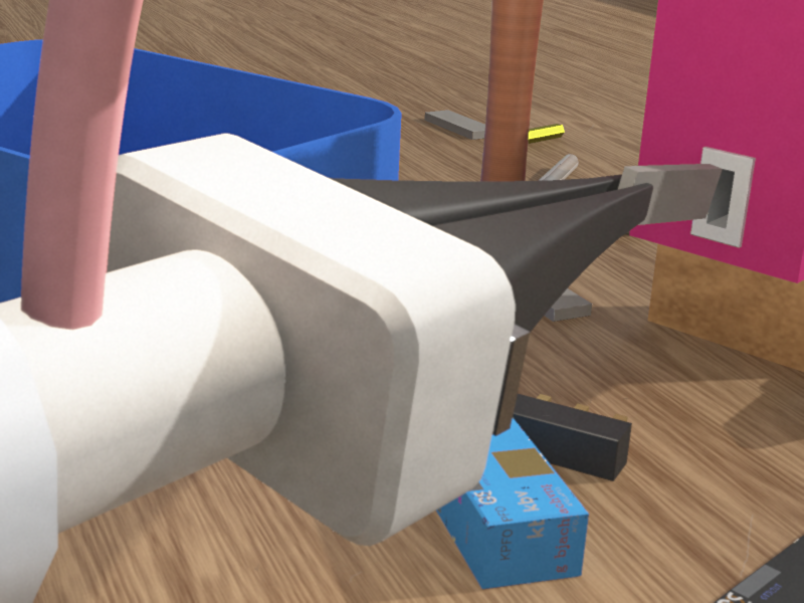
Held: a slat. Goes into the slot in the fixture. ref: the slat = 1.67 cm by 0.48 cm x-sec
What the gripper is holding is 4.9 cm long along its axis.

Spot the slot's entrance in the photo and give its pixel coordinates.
(720, 197)
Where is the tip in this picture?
(707, 191)
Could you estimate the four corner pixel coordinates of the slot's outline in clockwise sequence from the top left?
(714, 166), (734, 171), (726, 228), (706, 223)
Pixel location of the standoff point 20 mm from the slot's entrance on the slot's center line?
(689, 210)
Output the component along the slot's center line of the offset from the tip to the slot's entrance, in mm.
3.3 mm
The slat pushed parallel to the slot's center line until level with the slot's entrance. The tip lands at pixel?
(712, 189)
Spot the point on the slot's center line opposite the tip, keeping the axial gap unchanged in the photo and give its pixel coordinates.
(715, 199)
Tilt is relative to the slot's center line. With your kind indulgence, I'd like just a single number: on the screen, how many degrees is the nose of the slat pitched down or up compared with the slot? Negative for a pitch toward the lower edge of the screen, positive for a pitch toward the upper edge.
-9°
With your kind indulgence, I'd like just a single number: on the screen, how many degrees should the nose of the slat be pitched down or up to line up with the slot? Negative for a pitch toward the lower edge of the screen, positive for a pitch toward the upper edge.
+9°
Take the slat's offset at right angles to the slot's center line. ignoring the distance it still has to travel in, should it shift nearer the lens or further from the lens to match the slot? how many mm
nearer the lens, 1.3 mm
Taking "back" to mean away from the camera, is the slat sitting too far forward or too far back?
too far back
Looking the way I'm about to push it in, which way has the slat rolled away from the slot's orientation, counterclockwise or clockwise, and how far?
Clockwise, 7°.
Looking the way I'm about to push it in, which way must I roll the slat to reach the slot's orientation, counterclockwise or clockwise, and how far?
Counterclockwise, 7°.
